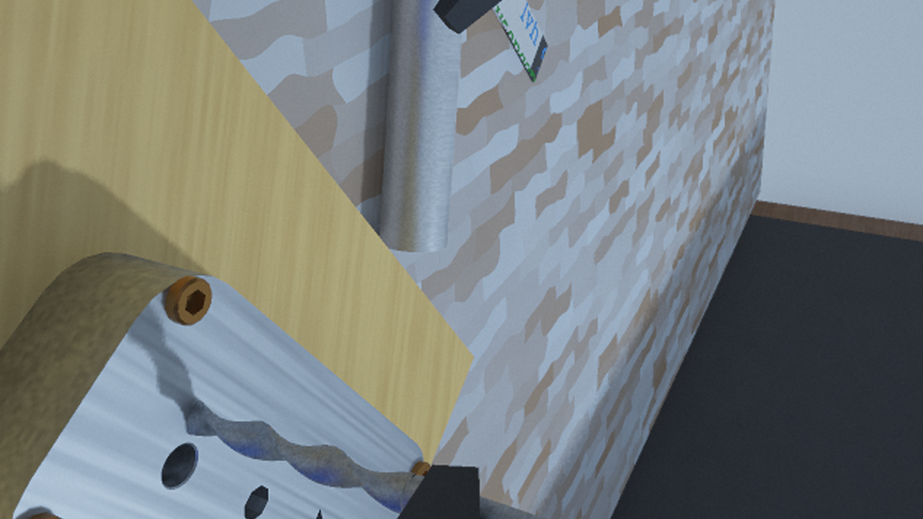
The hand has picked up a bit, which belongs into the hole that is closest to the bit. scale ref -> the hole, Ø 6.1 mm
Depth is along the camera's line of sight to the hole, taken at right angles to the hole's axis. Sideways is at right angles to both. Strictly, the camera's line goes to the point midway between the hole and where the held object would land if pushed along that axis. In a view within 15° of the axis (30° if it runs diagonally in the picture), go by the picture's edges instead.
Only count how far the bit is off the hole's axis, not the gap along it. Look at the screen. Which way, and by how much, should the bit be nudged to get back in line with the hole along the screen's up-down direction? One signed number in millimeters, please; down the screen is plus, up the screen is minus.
+7 mm

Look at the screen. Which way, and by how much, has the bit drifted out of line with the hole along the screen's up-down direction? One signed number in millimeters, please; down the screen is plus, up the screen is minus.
-7 mm

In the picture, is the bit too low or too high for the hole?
It's too high in the picture.
